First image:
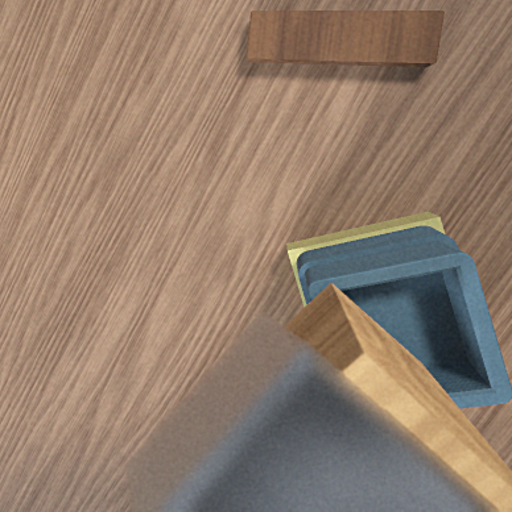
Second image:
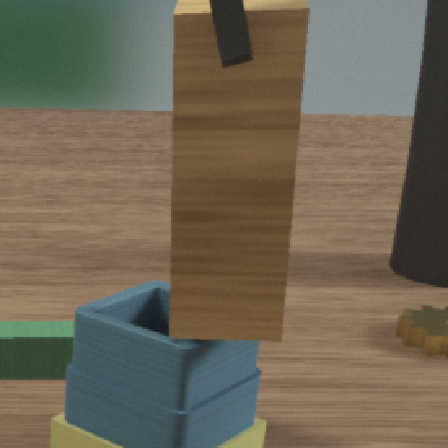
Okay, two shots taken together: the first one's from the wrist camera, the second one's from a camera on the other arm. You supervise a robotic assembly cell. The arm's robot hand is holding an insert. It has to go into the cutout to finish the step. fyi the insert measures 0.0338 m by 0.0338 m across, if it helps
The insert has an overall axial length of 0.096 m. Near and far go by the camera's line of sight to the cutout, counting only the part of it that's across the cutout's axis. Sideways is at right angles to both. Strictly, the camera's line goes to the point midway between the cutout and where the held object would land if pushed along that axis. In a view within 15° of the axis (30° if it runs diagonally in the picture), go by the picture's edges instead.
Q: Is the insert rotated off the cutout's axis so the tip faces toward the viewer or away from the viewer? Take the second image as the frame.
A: Away

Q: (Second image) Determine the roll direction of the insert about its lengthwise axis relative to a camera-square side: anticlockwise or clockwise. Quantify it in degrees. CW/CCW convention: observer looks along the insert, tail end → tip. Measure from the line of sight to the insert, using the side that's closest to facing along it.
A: 0°

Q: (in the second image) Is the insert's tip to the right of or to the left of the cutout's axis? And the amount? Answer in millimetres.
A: Right, 18.4 mm

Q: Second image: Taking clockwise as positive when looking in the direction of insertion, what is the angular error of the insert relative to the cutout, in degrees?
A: -32°

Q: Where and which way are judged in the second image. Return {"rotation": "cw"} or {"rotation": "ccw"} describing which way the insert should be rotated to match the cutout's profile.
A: {"rotation": "cw"}

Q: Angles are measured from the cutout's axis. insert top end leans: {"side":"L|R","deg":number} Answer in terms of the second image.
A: {"side":"L","deg":4}

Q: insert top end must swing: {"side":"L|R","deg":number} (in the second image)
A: {"side":"R","deg":4}

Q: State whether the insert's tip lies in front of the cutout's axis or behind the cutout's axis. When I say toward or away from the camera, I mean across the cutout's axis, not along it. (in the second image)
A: In front
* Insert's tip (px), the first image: (334, 357)
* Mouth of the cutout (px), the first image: (405, 340)
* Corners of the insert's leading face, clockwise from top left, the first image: (257, 351), (331, 282), (421, 362), (338, 432)
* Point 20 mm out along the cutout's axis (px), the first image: (422, 365)
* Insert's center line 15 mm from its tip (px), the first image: (337, 369)
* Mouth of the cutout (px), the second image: (169, 310)
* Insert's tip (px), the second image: (225, 314)
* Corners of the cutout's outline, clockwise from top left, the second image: (91, 309), (157, 285), (247, 311), (184, 340)
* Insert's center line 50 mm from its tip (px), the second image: (232, 165)
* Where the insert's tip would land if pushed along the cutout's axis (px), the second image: (224, 327)
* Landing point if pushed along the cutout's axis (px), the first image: (333, 351)
